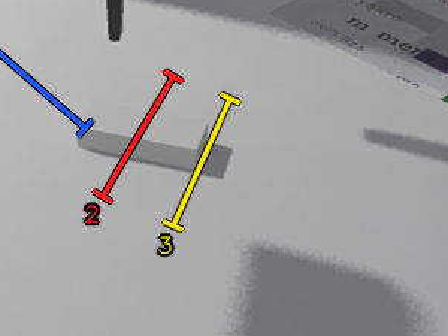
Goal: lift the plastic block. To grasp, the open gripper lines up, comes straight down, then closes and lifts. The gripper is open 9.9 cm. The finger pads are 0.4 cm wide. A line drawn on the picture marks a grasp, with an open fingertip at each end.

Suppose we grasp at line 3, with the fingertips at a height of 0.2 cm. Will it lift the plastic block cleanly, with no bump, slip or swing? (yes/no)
no
